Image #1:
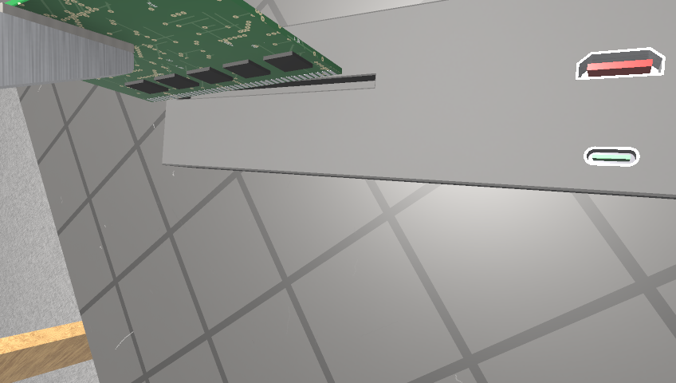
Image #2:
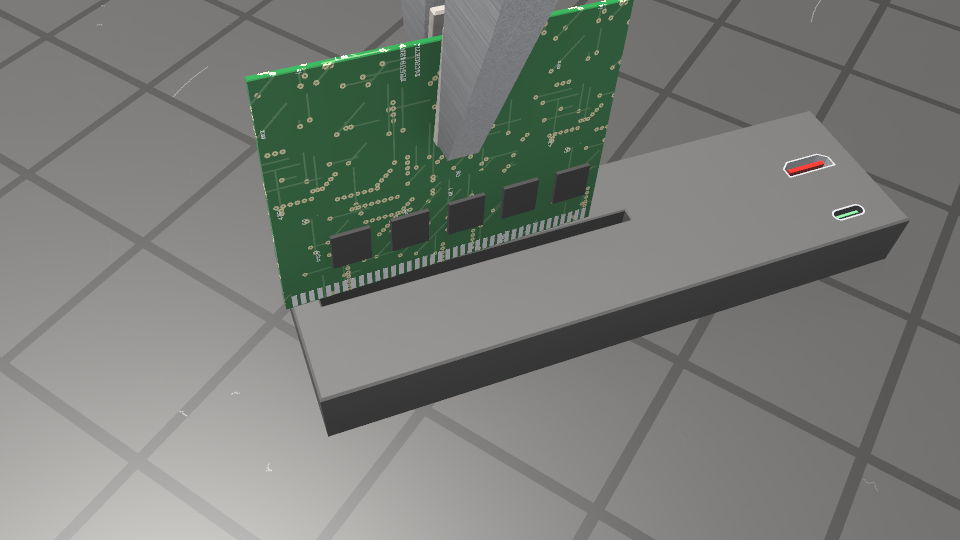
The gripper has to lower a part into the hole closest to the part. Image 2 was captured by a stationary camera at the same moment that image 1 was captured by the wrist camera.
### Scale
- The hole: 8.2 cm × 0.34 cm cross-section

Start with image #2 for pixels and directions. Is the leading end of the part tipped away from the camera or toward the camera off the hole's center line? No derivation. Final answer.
toward
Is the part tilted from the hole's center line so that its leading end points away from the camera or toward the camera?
toward
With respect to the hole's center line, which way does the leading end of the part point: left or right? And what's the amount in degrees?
left, 1 degree
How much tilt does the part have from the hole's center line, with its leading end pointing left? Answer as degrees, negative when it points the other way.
1
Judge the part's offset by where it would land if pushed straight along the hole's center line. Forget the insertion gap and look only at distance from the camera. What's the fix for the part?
Move it away from the camera.
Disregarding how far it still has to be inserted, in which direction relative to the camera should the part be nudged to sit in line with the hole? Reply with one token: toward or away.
away
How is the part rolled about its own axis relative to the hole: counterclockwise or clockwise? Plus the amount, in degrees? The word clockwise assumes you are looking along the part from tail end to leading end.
counterclockwise, 4 degrees
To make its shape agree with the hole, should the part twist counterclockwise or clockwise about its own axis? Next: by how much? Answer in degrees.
clockwise, 4 degrees
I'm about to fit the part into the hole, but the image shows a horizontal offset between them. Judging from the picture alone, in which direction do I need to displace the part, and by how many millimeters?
Right, 9 mm.
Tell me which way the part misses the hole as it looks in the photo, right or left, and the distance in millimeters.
Left, 9 millimeters
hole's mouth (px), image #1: (260, 88)
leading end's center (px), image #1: (234, 87)
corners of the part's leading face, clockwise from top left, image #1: (155, 97), (336, 69), (336, 75), (155, 101)
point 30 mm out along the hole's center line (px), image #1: (182, 63)
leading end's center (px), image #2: (445, 258)
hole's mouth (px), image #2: (481, 255)
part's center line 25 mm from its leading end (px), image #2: (448, 181)
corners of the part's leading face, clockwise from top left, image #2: (292, 302), (579, 215), (582, 219), (294, 307)
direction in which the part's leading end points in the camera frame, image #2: [-0.06, 0.68, 0.73]
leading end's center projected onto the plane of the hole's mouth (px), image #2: (445, 264)
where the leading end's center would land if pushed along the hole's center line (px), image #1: (239, 89)
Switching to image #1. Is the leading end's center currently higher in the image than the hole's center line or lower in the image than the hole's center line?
lower
